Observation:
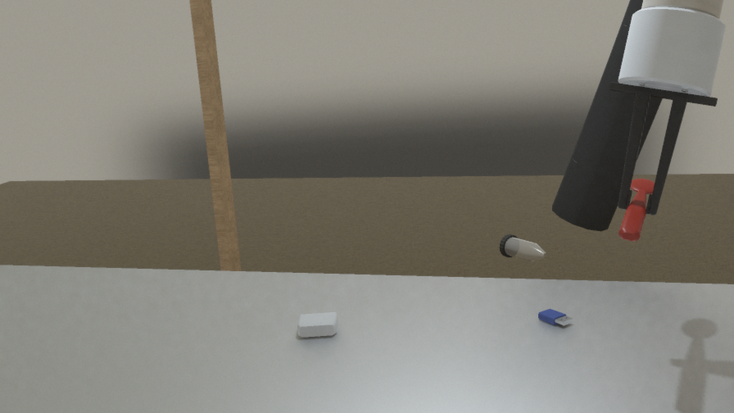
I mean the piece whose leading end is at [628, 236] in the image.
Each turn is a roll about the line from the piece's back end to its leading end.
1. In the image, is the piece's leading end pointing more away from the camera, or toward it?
toward
